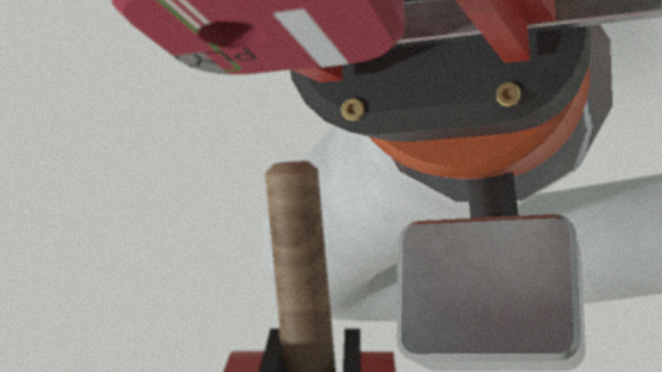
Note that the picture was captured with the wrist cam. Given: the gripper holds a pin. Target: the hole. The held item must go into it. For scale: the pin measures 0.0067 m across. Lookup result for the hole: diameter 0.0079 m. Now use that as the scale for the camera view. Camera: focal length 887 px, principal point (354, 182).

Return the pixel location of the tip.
(290, 162)
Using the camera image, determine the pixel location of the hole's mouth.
(231, 35)
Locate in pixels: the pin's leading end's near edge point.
(292, 163)
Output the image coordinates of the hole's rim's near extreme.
(230, 20)
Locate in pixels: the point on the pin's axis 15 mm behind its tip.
(301, 281)
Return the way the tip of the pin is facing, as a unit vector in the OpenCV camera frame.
[-0.08, -0.99, -0.11]
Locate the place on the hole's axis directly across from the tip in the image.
(227, 136)
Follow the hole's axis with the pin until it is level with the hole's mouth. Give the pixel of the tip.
(292, 69)
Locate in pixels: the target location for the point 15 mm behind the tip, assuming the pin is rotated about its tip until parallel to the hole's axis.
(288, 283)
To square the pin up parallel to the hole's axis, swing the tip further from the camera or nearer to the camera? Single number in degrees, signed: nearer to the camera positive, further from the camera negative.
-20
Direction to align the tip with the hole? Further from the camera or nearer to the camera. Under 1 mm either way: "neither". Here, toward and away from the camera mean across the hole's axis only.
nearer
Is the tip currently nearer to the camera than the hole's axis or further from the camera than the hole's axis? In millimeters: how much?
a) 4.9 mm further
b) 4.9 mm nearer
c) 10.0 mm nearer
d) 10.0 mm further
d
